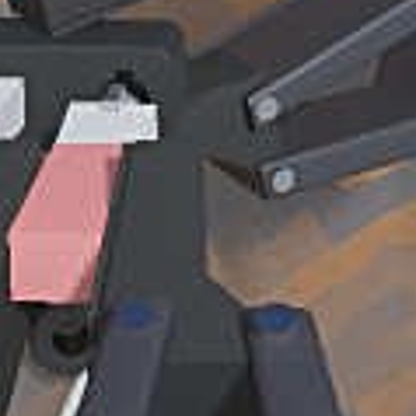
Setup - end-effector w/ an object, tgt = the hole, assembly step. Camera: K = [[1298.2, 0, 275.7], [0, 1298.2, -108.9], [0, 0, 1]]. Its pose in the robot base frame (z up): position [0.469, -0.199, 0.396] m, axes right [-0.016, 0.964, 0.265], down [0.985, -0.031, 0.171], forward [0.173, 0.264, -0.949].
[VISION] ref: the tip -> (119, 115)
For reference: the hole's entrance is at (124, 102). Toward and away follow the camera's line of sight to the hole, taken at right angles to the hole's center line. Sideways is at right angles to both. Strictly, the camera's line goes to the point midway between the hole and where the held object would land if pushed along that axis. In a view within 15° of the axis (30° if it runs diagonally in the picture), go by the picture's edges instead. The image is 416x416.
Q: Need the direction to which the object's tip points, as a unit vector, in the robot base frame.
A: [-0.02, 0.29, -0.96]

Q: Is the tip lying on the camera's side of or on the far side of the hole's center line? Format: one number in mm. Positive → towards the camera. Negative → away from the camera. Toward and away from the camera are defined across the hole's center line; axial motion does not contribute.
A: 0.0

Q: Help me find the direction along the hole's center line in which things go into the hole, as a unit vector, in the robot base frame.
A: [-0.02, 0.29, -0.96]

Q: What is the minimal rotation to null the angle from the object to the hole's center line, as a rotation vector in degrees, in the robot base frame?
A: [0, 0, 0]

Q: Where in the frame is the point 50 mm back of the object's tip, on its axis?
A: (56, 266)

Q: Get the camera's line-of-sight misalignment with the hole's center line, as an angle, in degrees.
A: 22°

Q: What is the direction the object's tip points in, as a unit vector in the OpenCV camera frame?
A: [0.03, -0.19, 0.98]

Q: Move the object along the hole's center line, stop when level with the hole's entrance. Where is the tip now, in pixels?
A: (124, 102)

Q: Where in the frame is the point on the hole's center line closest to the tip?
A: (119, 115)

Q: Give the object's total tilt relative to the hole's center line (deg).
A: 0°
